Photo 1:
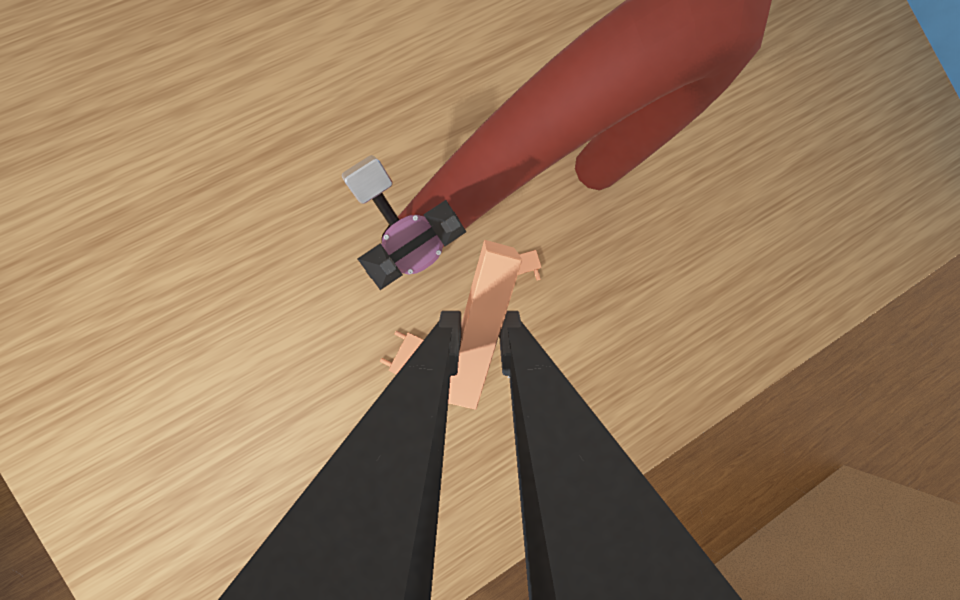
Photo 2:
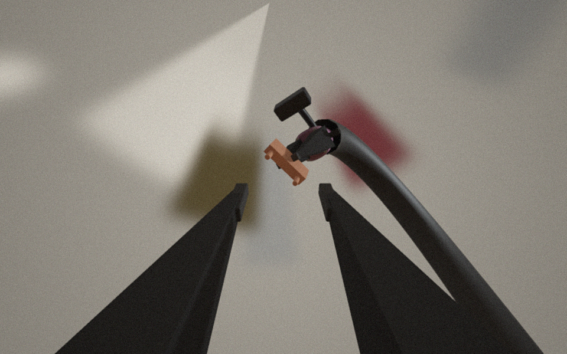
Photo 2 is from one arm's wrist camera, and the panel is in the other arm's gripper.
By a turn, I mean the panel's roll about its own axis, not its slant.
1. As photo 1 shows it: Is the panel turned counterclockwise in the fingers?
No
